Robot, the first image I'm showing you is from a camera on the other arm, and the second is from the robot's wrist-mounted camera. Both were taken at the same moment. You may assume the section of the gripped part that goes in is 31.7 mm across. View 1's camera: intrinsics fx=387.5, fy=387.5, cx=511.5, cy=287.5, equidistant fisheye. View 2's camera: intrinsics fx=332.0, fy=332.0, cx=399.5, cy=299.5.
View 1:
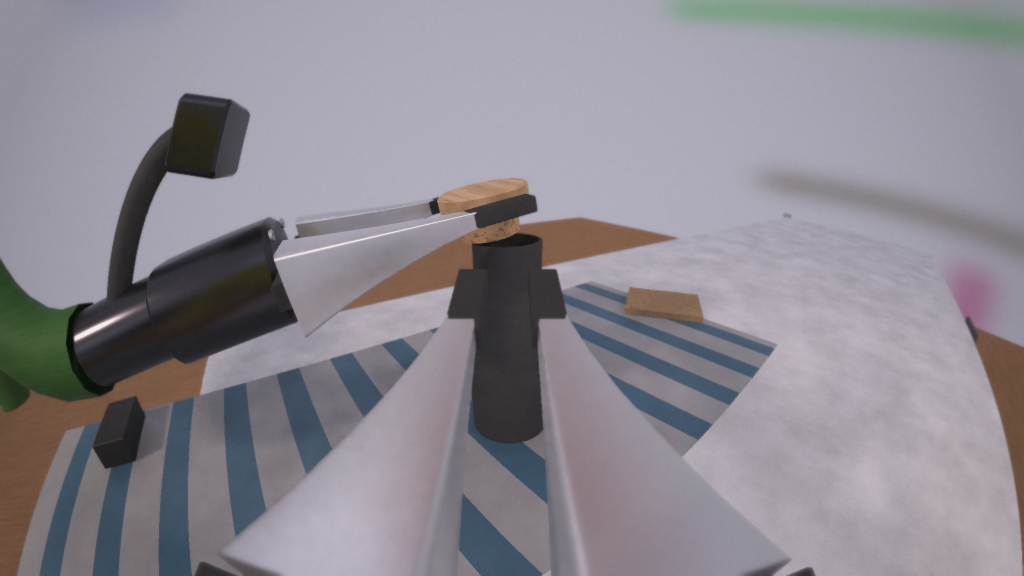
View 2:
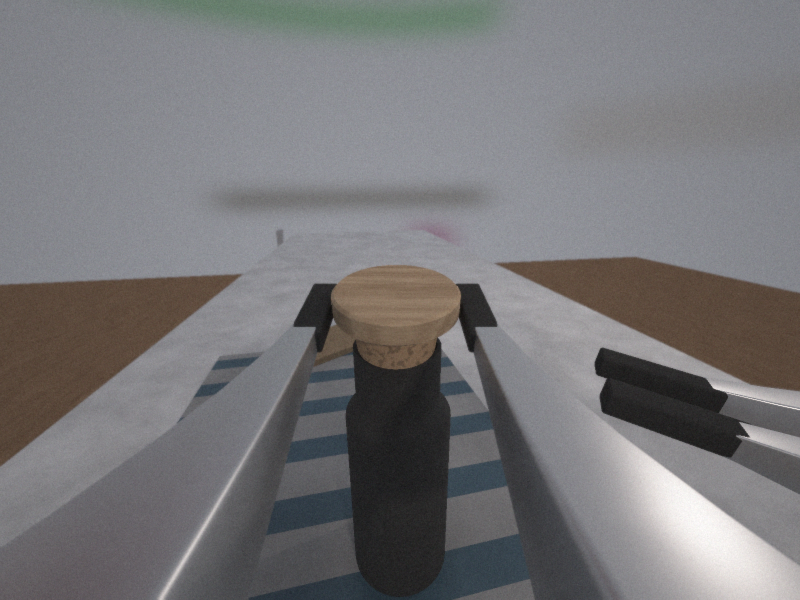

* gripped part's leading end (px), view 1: (490, 233)
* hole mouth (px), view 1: (507, 239)
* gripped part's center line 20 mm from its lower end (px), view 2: (396, 297)
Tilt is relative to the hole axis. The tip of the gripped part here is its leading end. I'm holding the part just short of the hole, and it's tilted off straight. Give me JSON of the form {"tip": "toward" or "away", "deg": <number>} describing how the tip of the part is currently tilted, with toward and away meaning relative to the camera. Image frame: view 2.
{"tip": "away", "deg": 11}
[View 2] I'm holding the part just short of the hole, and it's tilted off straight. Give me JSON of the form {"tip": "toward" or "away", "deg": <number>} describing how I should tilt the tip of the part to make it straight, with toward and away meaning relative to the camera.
{"tip": "toward", "deg": 11}
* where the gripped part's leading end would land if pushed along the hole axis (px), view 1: (491, 241)
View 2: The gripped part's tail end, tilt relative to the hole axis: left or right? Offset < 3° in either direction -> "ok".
ok
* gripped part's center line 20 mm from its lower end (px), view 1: (483, 194)
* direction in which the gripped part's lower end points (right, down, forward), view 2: [0.00, 0.88, 0.48]
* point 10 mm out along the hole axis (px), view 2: (396, 320)
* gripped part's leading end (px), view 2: (396, 343)
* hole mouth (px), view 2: (397, 343)
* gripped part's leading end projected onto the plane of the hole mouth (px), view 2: (396, 353)
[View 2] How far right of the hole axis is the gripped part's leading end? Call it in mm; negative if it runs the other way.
-0.3
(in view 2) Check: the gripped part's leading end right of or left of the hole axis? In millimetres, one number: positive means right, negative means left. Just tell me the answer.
-0.3
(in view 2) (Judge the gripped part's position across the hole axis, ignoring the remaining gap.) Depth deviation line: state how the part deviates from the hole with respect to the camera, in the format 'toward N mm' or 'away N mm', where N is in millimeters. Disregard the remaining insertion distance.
toward 8.8 mm
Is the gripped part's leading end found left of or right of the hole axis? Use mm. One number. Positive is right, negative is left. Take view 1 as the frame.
-8.1
